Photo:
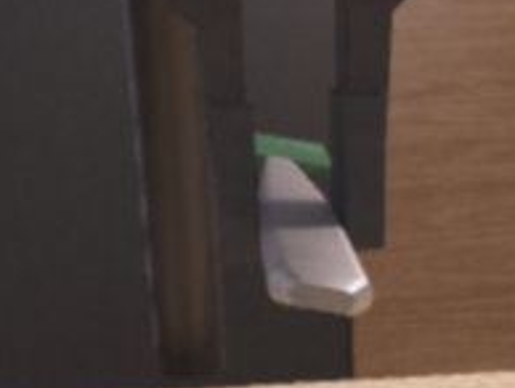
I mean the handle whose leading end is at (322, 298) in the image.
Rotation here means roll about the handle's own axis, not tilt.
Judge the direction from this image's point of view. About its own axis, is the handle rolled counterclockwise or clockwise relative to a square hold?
clockwise
